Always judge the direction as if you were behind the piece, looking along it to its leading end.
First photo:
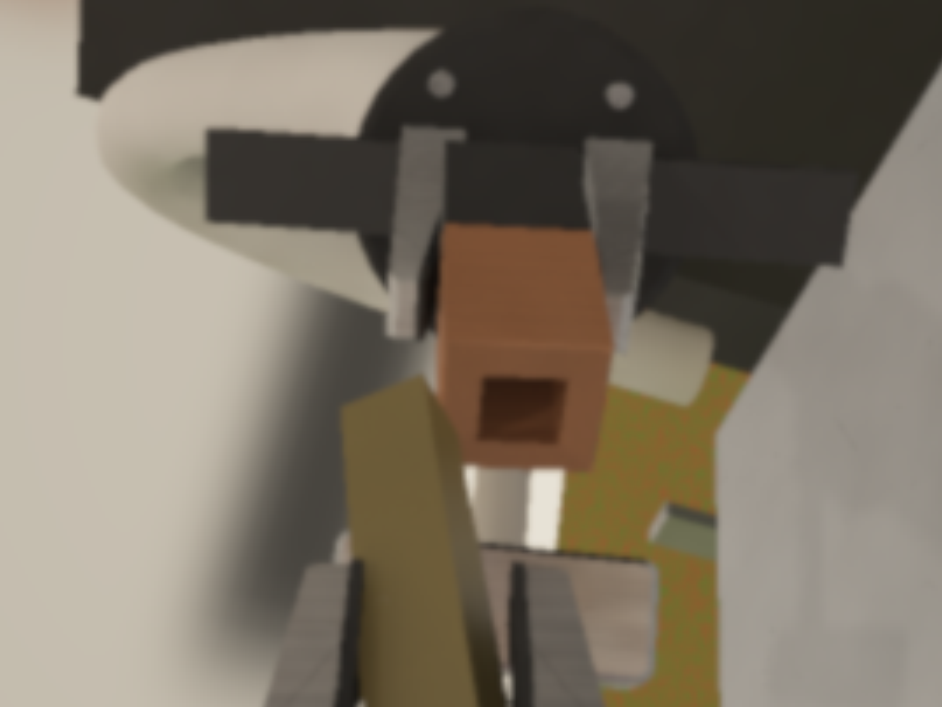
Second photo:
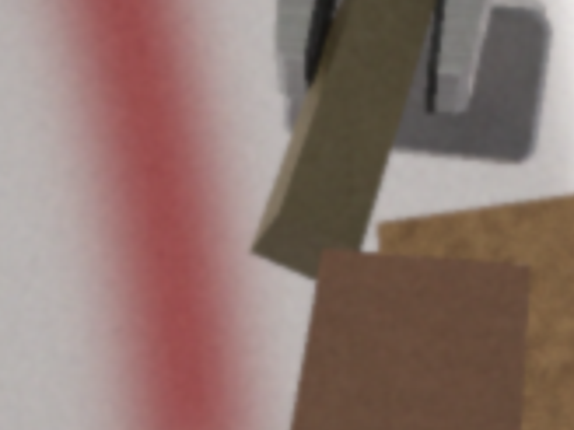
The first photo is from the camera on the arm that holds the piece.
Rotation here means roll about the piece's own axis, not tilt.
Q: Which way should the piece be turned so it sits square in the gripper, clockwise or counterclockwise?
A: Clockwise
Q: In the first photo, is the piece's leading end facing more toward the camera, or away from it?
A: Away
